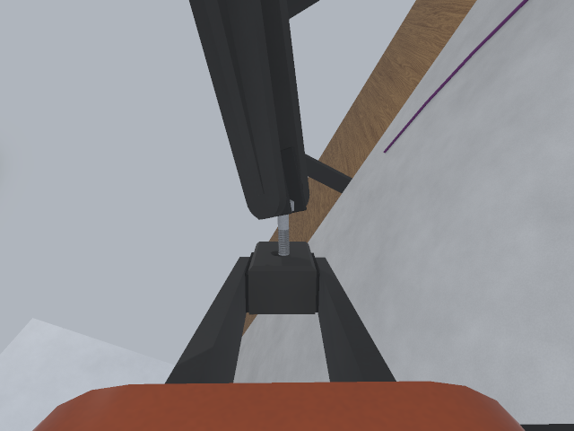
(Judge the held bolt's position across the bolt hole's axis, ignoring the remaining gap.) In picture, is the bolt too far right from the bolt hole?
Yes

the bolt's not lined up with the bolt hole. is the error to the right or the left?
to the right

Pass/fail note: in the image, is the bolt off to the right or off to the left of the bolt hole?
Off to the right
